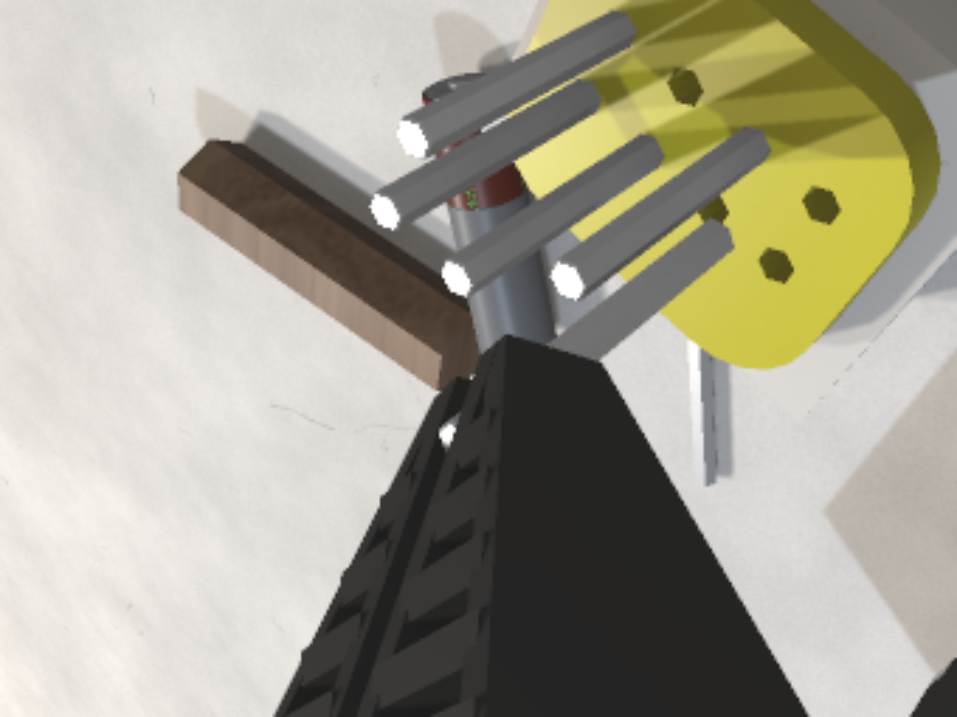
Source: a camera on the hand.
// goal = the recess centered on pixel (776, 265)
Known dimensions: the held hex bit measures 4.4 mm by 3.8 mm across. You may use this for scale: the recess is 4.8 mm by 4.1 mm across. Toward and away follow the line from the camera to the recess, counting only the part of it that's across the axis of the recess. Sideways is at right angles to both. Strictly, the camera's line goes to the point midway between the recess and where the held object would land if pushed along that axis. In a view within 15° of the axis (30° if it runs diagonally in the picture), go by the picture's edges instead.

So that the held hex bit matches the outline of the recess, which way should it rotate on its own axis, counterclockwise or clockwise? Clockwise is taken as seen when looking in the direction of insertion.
Counterclockwise
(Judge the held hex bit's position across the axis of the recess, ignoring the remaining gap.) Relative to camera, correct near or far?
Far
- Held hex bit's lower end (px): (717, 237)
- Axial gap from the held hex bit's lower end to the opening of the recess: 15.9 mm
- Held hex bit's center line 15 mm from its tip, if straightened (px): (630, 306)
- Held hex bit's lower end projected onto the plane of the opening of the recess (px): (794, 174)
